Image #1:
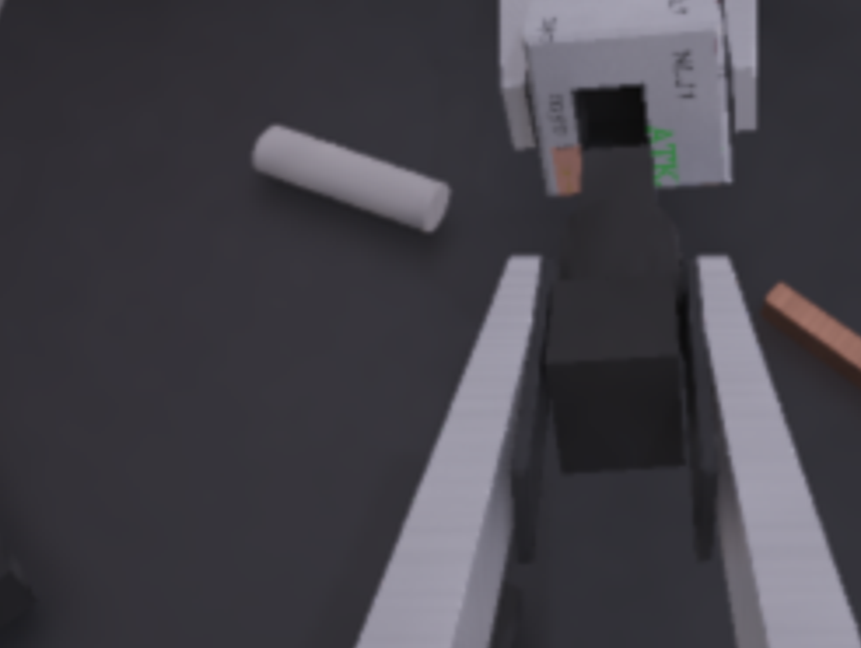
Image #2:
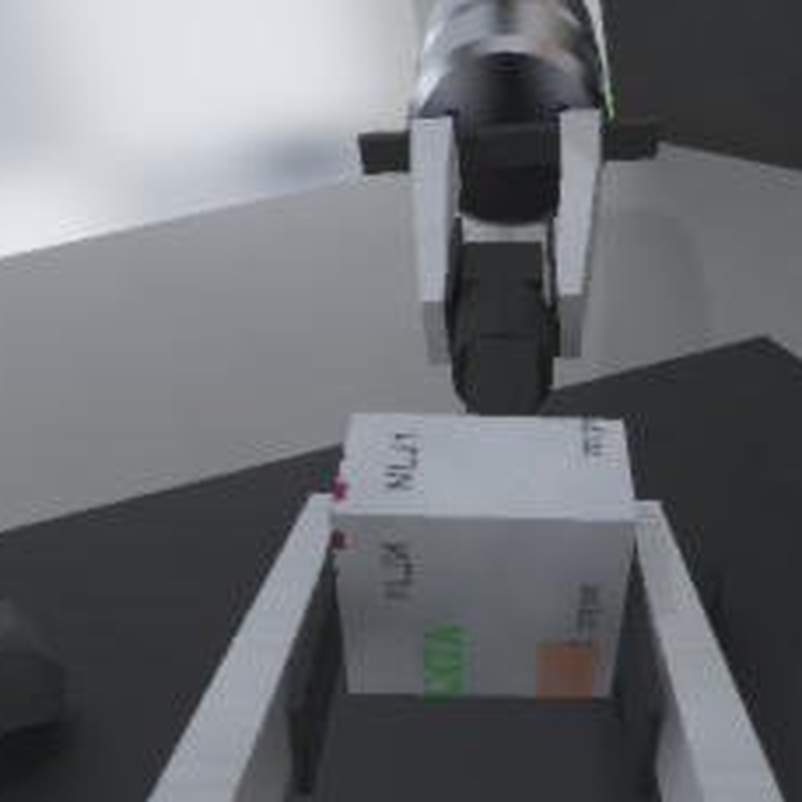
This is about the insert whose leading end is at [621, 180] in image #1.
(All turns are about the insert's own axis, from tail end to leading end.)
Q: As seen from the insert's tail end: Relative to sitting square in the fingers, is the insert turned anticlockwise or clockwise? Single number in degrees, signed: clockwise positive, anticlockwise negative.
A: -4
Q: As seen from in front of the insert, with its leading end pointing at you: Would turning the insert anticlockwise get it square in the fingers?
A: Yes
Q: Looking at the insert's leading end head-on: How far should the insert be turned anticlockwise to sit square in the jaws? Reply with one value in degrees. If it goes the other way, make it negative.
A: +4
